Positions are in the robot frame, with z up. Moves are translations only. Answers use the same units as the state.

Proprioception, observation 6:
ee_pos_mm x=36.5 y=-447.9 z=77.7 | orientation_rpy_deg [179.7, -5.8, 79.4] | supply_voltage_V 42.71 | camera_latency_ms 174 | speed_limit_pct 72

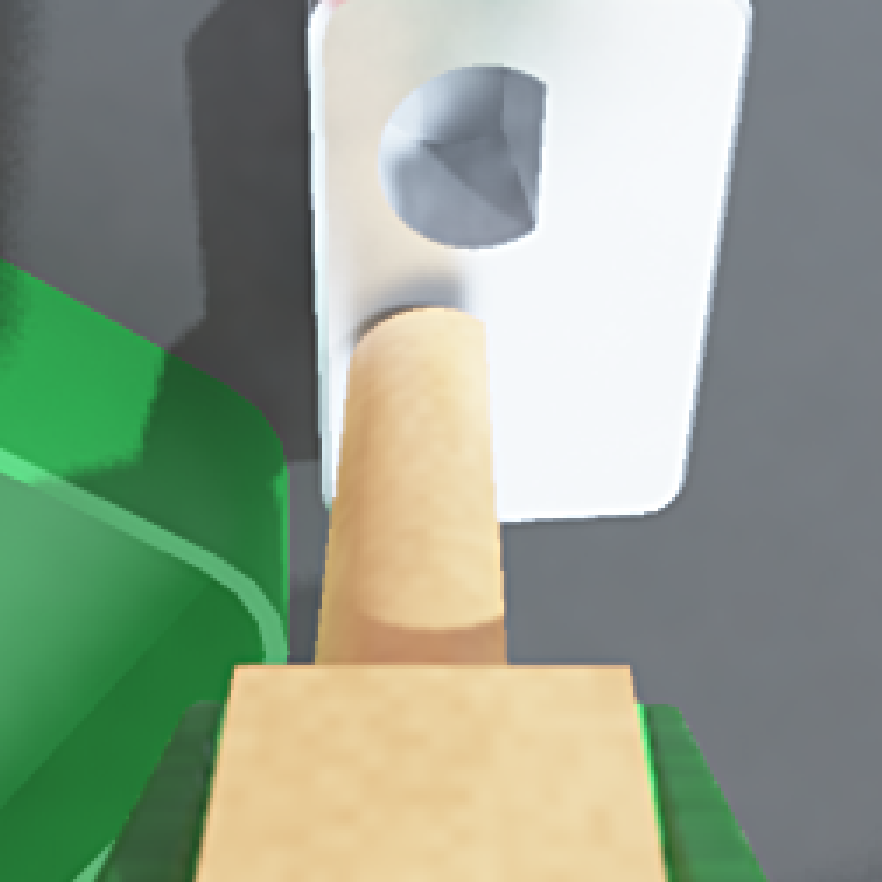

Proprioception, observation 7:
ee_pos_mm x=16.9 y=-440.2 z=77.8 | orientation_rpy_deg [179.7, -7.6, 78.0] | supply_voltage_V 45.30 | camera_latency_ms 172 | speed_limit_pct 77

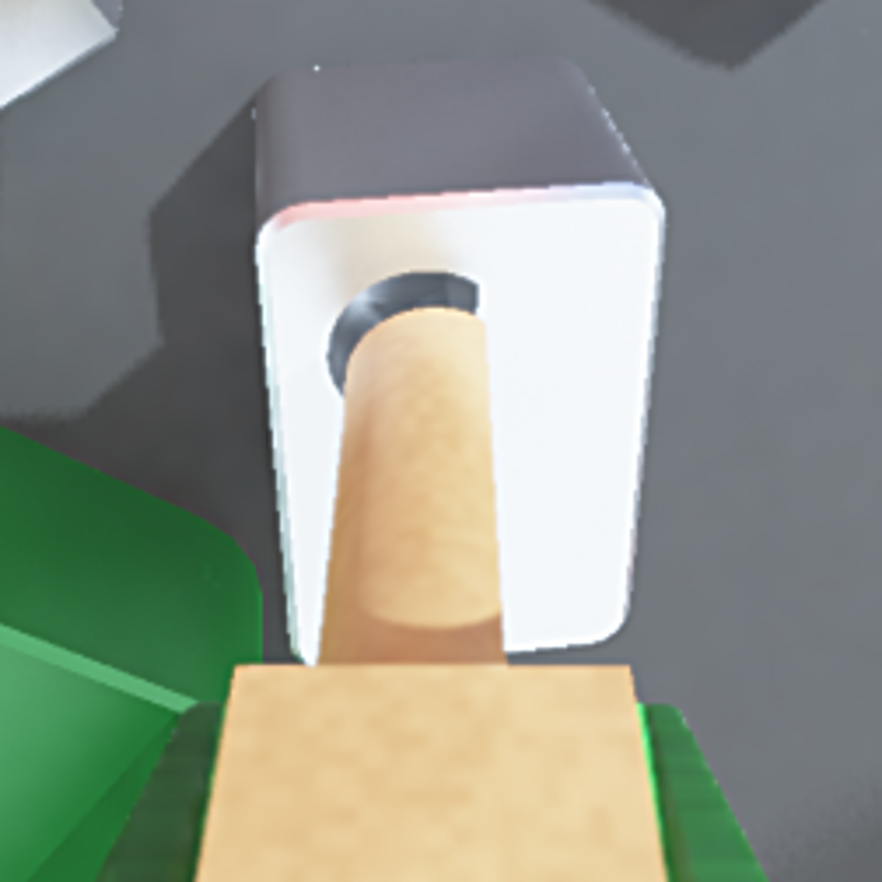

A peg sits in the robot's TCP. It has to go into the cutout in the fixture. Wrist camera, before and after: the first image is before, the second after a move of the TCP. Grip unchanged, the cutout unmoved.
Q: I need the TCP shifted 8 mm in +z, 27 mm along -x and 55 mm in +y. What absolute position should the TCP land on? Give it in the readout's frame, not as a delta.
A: x=-10.1 y=-385.2 z=85.8

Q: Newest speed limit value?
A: 77%

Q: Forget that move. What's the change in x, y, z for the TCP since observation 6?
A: x=-19.6 y=7.7 z=0.1

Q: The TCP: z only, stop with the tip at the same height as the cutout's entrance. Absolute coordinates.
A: x=16.9 y=-440.2 z=74.8
